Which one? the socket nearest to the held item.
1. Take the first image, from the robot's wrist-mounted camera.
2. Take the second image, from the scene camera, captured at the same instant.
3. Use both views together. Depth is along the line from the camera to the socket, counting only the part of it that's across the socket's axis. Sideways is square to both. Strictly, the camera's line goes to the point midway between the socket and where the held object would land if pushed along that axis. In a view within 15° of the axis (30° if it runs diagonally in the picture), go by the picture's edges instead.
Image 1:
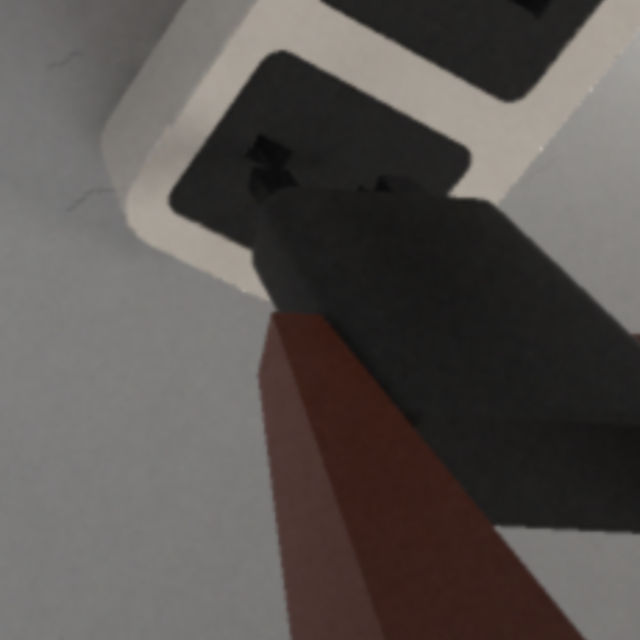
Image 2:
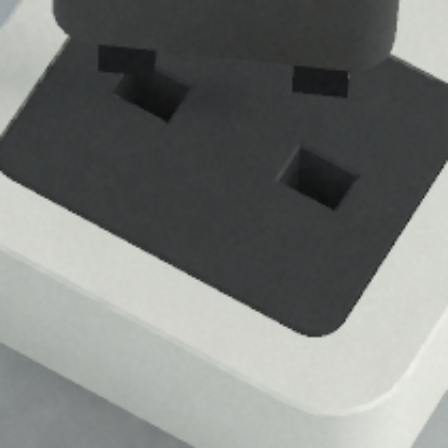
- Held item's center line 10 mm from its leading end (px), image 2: [226, 28]
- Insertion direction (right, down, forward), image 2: [-0.05, 0.38, 0.92]

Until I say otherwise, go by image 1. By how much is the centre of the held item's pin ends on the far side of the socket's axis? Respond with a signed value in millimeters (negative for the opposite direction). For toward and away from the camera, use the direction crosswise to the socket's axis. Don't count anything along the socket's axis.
-3.9

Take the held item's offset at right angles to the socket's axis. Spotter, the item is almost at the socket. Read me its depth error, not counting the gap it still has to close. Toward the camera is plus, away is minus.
+3.9 mm
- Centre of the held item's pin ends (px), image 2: [224, 71]
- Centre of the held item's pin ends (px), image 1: [329, 181]
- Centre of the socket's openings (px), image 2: [234, 133]
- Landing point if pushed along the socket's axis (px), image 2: [223, 101]
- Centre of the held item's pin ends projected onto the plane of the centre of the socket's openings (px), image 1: [314, 161]
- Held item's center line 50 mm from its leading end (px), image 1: [484, 380]
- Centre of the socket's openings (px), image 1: [319, 180]
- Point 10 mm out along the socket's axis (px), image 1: [341, 209]

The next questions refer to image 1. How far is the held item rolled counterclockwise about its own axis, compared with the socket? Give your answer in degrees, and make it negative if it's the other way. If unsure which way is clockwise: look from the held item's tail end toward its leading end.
+24

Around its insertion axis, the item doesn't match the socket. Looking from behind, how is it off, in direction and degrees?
Counter-clockwise by 24°

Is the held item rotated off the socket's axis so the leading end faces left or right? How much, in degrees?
0 degrees
